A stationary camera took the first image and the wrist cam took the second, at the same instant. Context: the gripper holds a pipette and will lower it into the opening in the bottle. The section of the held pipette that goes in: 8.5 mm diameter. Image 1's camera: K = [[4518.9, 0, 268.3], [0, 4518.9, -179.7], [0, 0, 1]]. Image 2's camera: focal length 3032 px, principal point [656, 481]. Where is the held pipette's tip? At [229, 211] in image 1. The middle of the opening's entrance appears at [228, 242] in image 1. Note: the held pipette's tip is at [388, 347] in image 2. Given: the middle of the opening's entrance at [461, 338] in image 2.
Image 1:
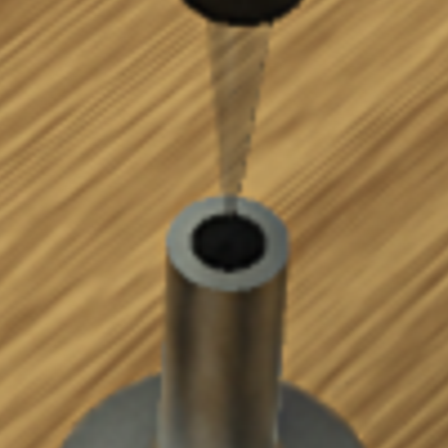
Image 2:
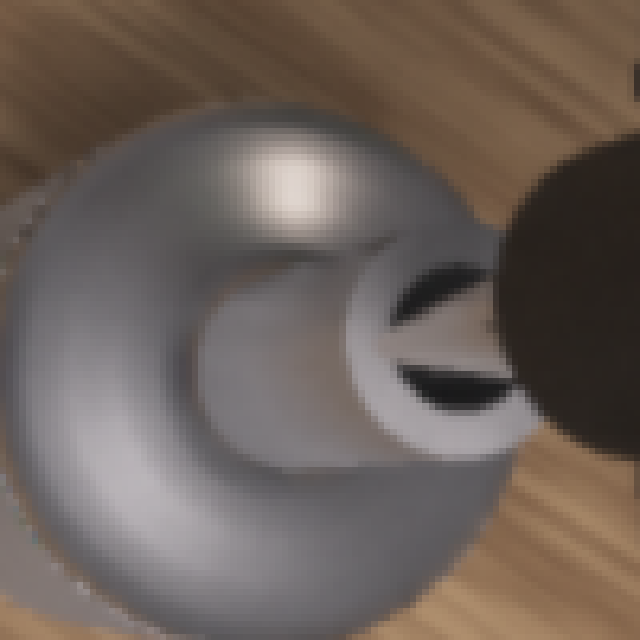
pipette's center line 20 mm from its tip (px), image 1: [235, 97]
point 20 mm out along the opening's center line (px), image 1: [234, 126]
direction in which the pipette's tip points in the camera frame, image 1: [-0.04, 0.70, 0.72]
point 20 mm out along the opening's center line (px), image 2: [573, 317]
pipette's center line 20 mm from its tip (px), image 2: [501, 326]
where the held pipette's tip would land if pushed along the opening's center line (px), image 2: [387, 347]
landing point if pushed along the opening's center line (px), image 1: [229, 211]
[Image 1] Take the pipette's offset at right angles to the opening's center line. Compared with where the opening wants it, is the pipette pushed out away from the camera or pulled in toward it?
Pushed out
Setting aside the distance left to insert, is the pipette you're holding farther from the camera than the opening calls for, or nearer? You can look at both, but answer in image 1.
Farther
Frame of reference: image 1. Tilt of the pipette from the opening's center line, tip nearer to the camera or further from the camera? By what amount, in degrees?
further, 1°
